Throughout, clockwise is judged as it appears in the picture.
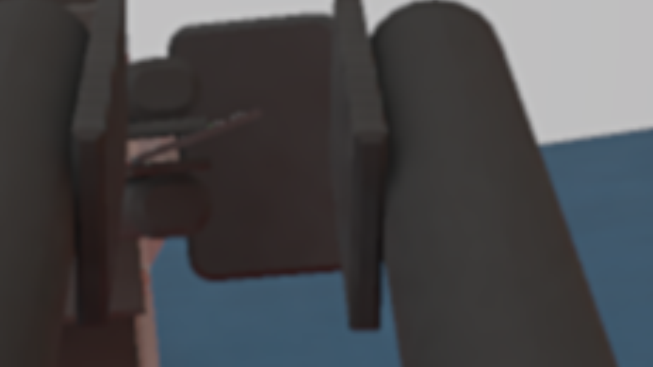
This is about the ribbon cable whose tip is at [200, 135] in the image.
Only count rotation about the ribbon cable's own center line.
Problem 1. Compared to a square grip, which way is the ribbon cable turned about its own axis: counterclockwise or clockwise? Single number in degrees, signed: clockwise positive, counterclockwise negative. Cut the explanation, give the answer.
-16
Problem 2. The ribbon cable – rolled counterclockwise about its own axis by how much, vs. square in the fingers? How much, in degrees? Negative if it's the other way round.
16
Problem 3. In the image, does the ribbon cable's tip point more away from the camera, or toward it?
toward
